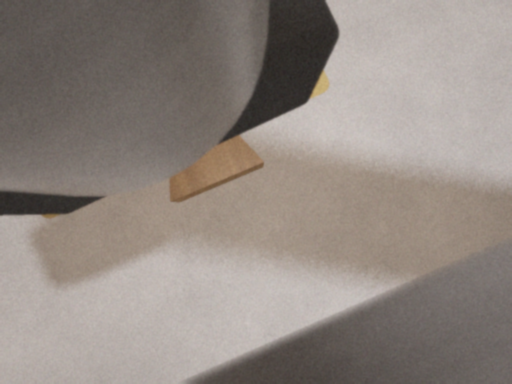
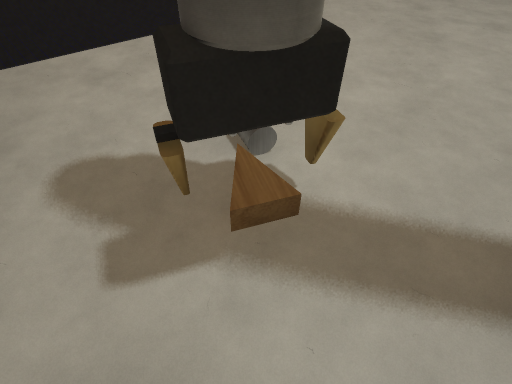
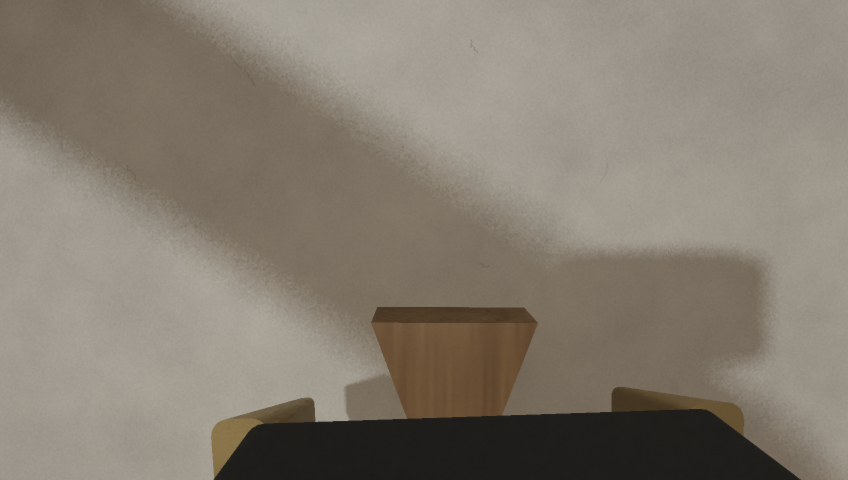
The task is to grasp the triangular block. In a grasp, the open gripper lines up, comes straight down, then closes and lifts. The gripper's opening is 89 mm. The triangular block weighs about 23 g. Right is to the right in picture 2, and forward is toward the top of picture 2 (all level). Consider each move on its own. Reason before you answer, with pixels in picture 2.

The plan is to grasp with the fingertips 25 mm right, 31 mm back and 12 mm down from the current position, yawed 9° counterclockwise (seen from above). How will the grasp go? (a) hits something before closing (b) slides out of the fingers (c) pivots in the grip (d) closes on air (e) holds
Open fingertips: [227, 246] and [339, 195]
Their height above the table: 14 mm
Way in: clear.
Between the pads: nothing. They close 3 mm to the side of it.
Answer: d

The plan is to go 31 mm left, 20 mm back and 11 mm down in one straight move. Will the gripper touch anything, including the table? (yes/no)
Path of the gripper's tip: [251, 174] to [205, 205]
Height above the table: 26 mm to 14 mm
After 25 mm, a finger hits the triangular block at [284, 180].
Answer: yes
